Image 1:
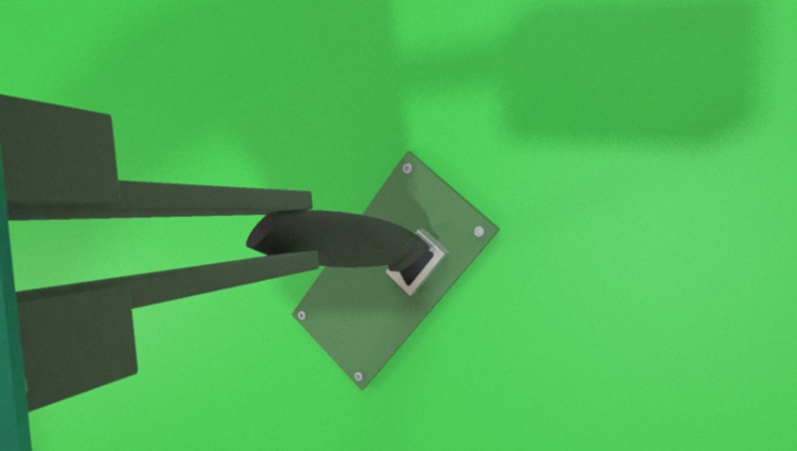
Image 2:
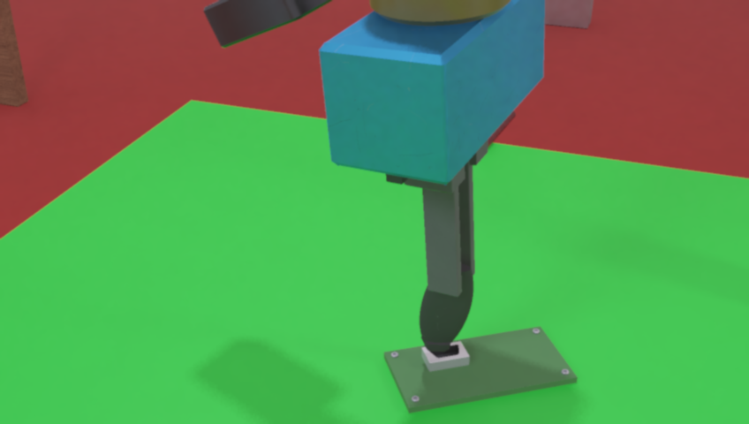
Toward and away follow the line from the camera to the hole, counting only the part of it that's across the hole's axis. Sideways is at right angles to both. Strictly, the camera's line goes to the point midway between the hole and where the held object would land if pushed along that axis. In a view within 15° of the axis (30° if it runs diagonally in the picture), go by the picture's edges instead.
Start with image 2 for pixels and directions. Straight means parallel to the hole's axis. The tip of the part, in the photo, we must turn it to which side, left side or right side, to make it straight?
right

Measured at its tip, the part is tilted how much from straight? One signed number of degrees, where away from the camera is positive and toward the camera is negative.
+18°

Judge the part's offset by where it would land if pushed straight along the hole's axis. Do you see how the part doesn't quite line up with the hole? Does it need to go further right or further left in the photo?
It needs to go further right.

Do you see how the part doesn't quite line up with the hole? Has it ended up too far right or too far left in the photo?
It's ended up too far left.

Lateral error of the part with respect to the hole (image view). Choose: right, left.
Left

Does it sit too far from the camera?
No.

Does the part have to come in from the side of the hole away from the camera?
No

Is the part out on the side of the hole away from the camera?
No

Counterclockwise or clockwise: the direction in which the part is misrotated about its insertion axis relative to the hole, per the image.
clockwise
